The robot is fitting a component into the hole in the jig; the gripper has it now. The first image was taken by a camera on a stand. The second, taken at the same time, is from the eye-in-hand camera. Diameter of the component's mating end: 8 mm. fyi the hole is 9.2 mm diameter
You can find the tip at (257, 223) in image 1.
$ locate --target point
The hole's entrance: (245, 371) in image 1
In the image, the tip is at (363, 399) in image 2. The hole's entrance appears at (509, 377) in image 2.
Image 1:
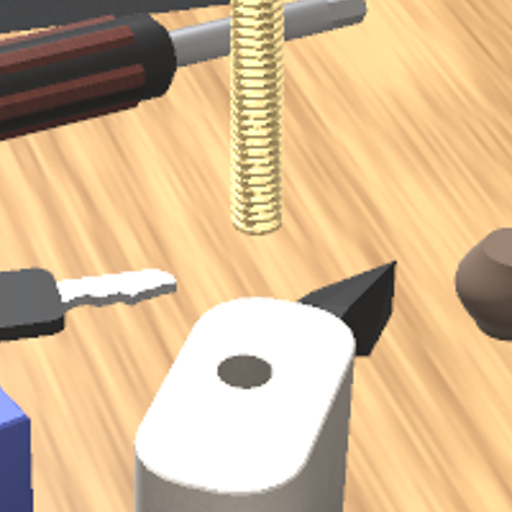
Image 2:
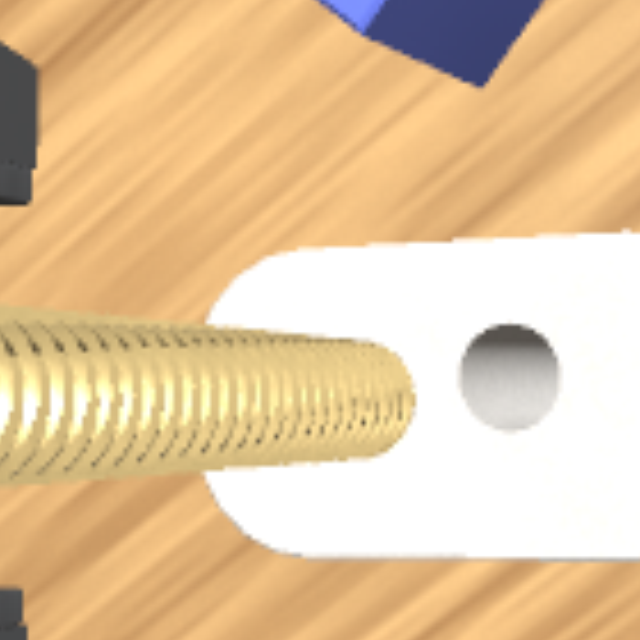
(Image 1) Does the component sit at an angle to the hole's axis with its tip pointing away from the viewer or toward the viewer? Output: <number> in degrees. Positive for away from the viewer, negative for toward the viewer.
-1
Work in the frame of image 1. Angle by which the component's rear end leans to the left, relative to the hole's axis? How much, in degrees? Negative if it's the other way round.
2
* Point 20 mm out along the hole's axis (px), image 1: (249, 269)
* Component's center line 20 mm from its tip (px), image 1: (257, 109)
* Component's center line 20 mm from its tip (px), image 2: (195, 397)
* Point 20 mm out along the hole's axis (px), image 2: (411, 382)
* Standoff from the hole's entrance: 28.6 mm
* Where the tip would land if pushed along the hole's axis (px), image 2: (514, 388)
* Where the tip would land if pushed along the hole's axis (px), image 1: (251, 371)
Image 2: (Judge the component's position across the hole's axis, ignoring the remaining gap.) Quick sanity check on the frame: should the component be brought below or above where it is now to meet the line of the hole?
Above
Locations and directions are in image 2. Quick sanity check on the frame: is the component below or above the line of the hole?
Below
